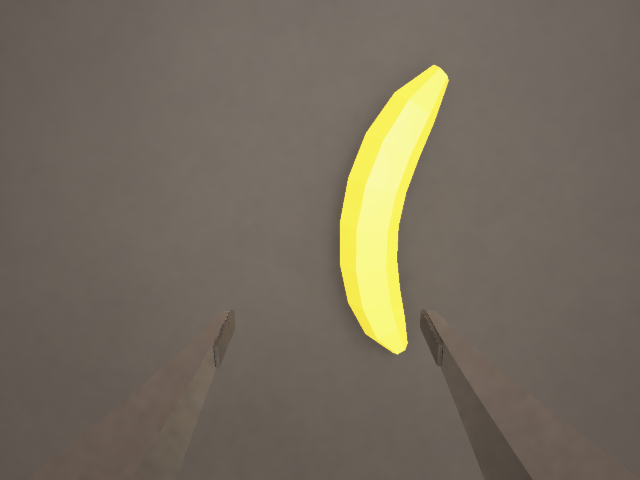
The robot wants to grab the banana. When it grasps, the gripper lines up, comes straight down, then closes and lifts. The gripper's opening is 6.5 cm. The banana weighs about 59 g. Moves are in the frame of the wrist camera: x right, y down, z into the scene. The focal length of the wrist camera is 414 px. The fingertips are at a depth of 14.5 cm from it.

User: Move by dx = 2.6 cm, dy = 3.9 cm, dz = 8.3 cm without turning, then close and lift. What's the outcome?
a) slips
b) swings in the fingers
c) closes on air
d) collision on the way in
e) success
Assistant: c

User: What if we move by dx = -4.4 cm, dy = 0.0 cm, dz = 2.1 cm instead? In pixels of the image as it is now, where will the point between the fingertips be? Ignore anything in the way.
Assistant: [217, 308]

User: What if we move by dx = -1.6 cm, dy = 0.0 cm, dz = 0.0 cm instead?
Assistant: [281, 318]
